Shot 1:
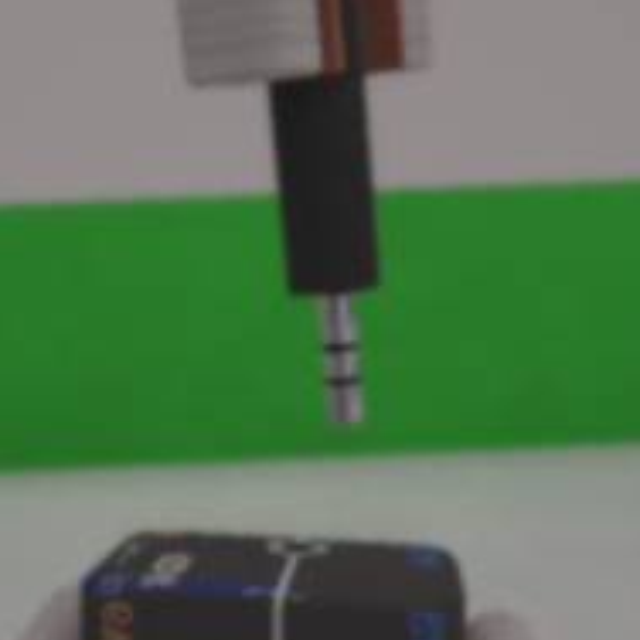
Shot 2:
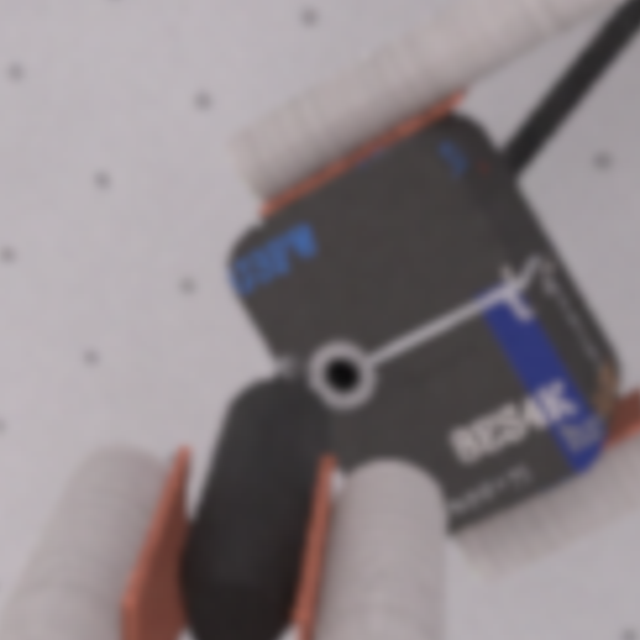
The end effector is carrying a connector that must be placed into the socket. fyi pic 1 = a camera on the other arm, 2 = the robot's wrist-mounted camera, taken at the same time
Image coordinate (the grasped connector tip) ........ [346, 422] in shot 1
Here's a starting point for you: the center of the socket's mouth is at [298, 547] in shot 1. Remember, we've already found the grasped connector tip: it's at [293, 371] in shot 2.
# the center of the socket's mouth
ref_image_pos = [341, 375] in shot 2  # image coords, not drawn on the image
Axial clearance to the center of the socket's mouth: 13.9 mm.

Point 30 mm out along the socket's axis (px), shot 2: [254, 489]
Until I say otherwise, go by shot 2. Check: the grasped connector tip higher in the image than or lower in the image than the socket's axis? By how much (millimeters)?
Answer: Higher, 5 mm
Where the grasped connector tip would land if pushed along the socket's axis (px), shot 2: [331, 327]
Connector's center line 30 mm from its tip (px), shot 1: [319, 125]
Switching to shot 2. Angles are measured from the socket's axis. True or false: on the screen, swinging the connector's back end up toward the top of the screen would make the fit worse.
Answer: False
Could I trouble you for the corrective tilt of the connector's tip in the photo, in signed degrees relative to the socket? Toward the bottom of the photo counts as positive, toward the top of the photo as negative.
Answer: +2°
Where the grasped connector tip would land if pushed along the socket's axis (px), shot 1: [340, 553]
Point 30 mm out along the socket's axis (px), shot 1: [308, 264]
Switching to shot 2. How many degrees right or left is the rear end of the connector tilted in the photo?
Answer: 11° right.
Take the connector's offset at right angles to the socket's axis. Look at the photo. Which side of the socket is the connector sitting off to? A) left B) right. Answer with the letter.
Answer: A
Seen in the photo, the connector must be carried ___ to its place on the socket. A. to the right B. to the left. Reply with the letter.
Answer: A
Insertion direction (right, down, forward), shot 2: [0.28, -0.20, 0.94]
